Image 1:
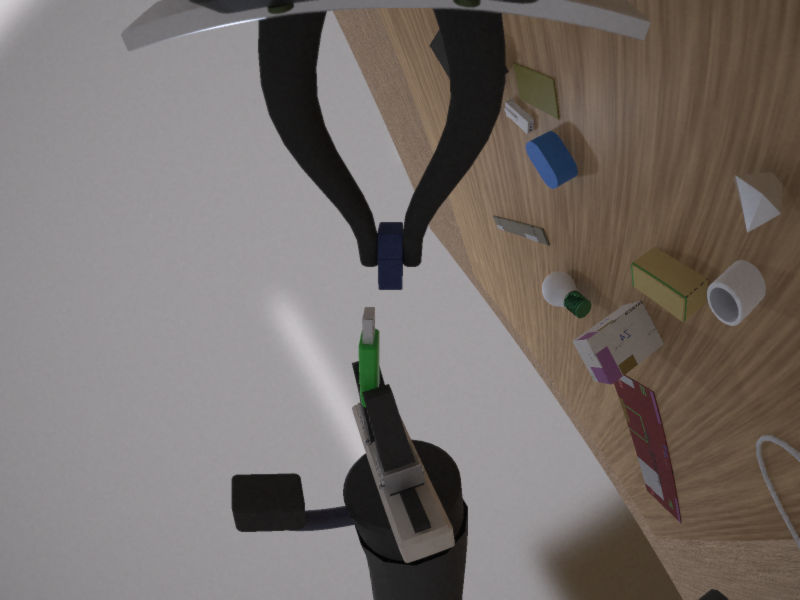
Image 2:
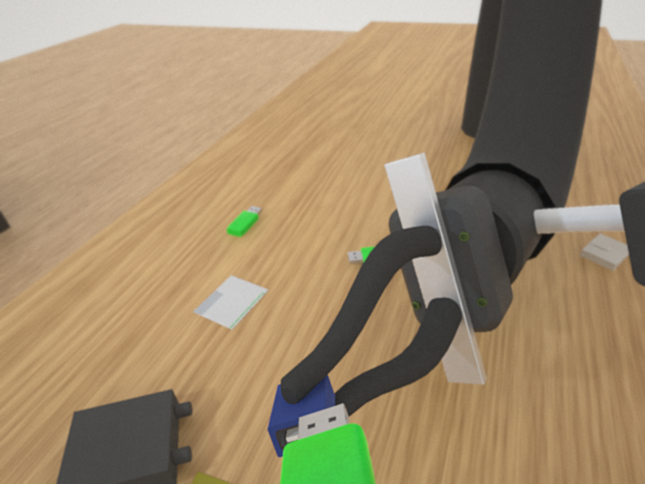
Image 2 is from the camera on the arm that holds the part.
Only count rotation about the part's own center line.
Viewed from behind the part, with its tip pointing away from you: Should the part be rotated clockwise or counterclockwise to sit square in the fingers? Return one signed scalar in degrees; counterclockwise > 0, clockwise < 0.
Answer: -18
